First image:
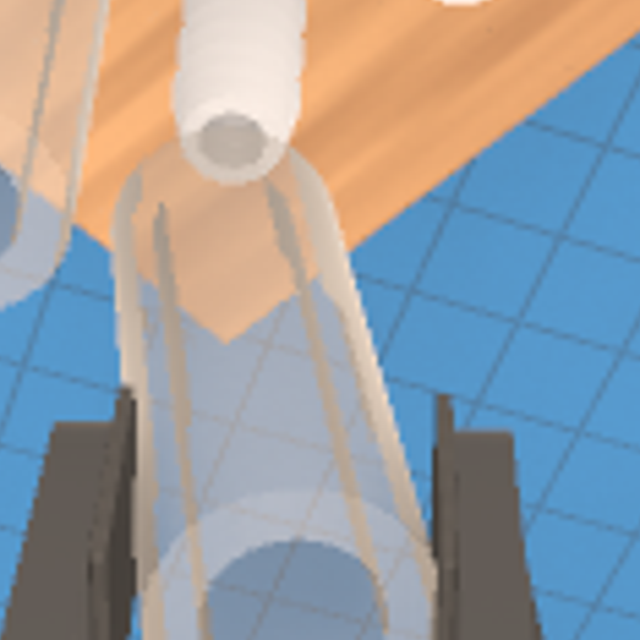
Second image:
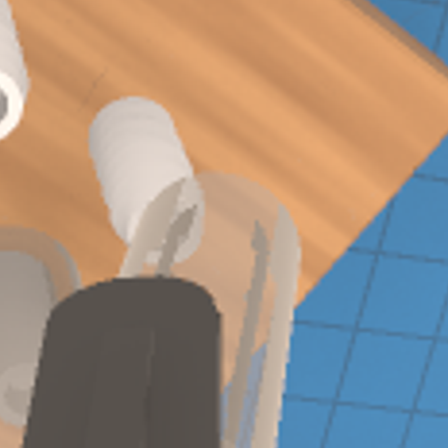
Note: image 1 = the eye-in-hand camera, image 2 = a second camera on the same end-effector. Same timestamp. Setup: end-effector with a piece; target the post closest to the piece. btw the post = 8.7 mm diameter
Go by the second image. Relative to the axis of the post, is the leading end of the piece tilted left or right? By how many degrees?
Right, 12.1 degrees
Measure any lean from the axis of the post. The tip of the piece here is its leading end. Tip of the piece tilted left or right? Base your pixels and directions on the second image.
Right
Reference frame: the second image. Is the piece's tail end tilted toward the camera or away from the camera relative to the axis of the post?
Toward
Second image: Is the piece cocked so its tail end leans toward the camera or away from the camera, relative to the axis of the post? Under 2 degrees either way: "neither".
Toward
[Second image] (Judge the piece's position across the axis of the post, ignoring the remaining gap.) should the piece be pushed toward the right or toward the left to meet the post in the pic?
toward the left
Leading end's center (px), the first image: [223, 232]
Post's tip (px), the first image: [232, 140]
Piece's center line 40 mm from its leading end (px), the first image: [276, 526]
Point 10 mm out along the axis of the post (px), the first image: [223, 232]
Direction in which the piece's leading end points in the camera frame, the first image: [-0.11, -0.45, 0.89]
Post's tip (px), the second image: [165, 231]
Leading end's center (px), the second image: [217, 251]
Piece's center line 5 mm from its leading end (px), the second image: [212, 271]
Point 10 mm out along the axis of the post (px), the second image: [183, 280]
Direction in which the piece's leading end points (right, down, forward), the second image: [0.09, -0.40, 0.91]
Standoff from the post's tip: 5 mm
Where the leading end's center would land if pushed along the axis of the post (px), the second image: [207, 228]
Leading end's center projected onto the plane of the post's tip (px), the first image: [227, 188]
